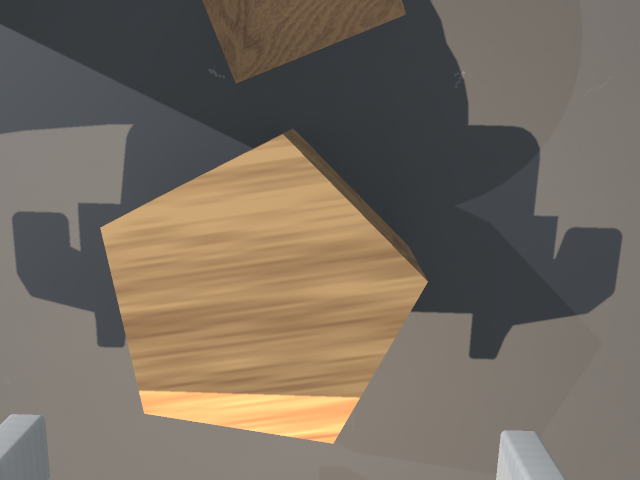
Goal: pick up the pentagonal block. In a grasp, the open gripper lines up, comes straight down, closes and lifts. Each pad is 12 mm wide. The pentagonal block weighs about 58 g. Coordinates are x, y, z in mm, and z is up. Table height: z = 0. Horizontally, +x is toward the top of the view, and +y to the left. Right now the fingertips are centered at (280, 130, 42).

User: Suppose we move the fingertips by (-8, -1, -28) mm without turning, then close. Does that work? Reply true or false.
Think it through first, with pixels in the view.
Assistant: Open fingertips: (105, 414) and (466, 426)
Their height above the table: 14 mm
Way in: clear.
The fingers overlap it by 18 mm from their tips.
They only catch its edge, so the first finger pushes it aside.
Answer: false

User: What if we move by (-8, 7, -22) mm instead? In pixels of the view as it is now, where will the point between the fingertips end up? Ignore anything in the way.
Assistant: (252, 432)
